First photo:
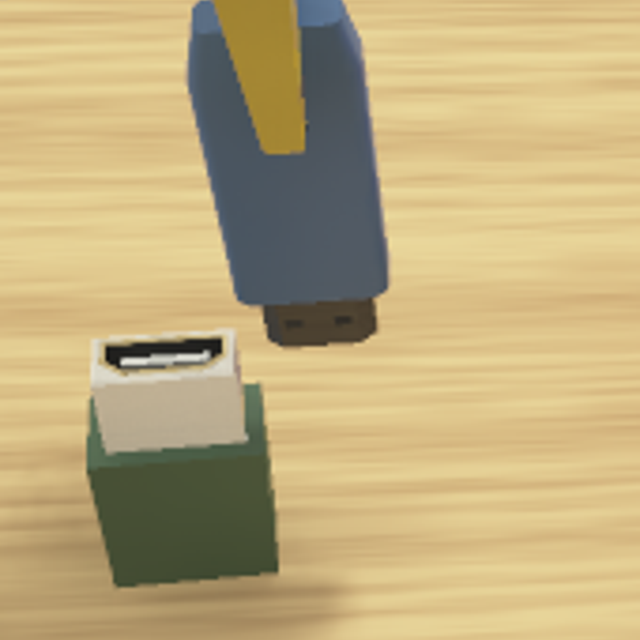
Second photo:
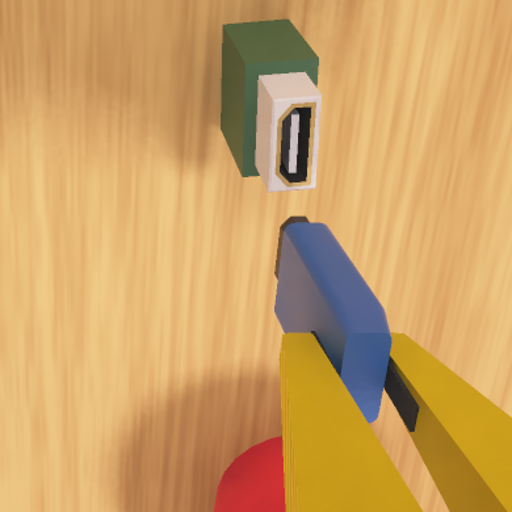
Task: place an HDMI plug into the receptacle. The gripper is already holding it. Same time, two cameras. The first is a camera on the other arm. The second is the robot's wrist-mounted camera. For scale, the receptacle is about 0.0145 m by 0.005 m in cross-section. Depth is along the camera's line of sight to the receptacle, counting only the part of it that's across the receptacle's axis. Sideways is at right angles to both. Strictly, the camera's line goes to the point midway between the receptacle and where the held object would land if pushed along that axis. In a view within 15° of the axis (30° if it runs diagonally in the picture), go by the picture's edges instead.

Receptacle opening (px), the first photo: [163, 354]
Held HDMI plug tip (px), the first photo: [323, 335]
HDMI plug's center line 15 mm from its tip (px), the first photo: [307, 244]
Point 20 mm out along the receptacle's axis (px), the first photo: [142, 231]
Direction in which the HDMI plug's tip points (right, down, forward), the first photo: [0.02, 0.68, 0.74]
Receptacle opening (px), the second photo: [294, 145]
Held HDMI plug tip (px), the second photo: [288, 249]
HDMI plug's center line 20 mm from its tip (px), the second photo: [316, 297]
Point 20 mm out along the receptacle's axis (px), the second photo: [322, 193]
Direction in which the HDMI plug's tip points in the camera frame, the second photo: [0.00, -0.45, 0.89]
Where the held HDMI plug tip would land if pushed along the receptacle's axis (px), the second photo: [286, 245]
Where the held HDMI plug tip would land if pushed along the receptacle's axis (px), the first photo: [323, 345]

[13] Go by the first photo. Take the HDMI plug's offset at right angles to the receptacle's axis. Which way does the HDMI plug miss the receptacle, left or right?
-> right

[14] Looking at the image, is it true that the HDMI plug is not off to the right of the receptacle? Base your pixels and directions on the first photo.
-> No

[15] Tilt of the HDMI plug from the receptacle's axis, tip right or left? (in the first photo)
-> Right

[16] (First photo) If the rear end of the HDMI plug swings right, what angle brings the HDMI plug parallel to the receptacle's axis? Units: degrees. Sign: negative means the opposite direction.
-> 4

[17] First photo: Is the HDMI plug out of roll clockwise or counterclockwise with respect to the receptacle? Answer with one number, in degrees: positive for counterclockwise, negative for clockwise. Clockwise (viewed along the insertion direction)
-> -5

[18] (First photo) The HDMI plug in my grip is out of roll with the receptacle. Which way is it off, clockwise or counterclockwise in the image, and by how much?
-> Clockwise, by 5°.

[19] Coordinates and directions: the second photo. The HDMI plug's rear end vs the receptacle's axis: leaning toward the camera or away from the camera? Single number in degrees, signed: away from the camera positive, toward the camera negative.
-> -4

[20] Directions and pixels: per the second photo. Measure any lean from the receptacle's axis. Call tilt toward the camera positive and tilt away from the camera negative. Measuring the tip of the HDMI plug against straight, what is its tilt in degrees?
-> -4°
